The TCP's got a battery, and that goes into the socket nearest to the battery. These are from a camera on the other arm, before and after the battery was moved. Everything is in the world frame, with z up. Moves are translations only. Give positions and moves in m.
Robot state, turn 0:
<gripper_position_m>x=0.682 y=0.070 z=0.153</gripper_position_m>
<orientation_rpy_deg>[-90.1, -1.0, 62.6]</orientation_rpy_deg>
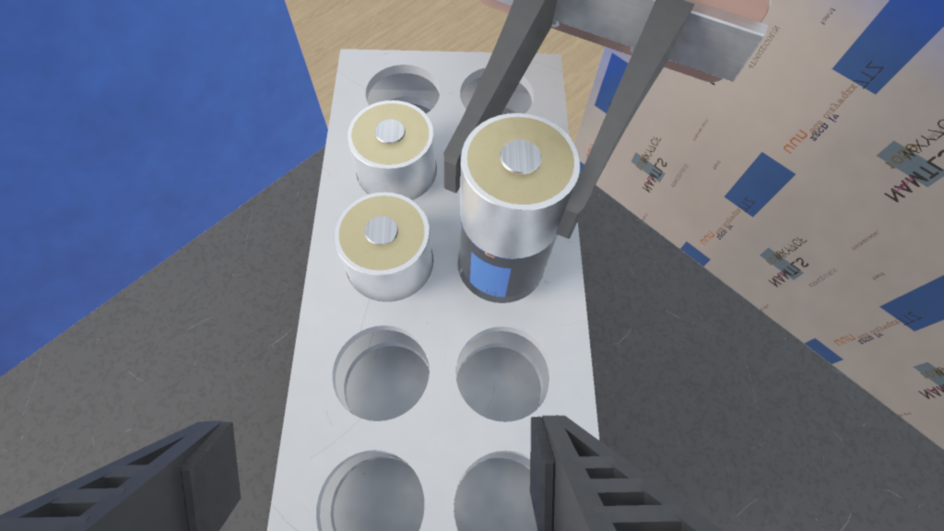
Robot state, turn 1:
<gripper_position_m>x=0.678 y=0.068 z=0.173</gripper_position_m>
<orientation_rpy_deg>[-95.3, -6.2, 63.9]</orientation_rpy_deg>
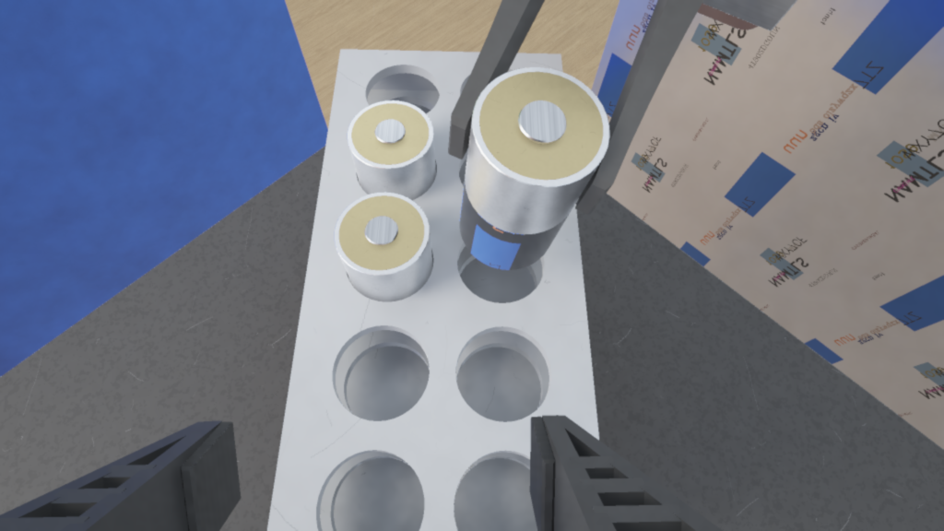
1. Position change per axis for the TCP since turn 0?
x=-0.004 y=-0.002 z=0.020
